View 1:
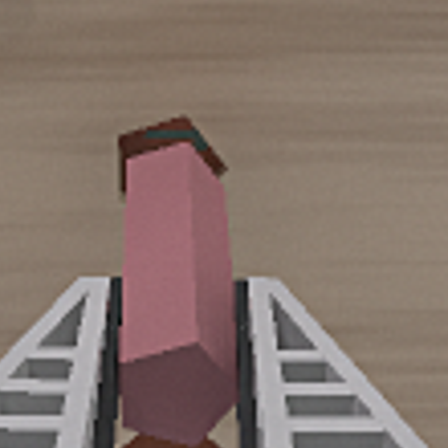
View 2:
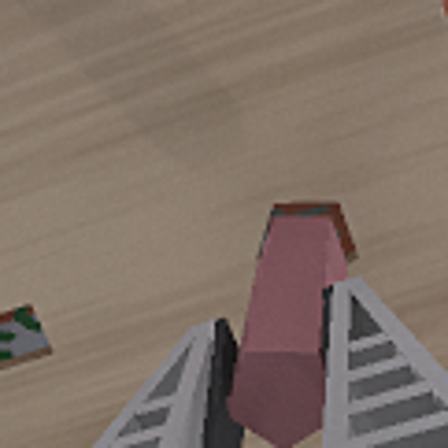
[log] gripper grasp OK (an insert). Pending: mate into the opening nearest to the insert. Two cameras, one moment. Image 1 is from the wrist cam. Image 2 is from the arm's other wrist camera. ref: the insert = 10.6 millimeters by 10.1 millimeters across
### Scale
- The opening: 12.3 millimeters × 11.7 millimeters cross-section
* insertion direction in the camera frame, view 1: [-0.01, -0.45, 0.89]
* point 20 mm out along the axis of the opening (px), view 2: (307, 320)
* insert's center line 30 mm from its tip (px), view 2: (287, 363)

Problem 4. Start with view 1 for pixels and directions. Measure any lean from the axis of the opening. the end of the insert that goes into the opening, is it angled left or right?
left

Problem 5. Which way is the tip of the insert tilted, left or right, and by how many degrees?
Left, 2 degrees
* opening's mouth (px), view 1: (167, 169)
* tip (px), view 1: (170, 187)
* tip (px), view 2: (302, 253)
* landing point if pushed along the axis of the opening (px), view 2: (302, 240)
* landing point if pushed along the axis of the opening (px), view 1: (171, 173)
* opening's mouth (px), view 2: (307, 243)

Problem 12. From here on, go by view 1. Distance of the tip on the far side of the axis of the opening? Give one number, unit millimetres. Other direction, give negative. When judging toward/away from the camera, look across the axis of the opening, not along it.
0.5
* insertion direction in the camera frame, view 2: [0.00, -0.45, 0.89]
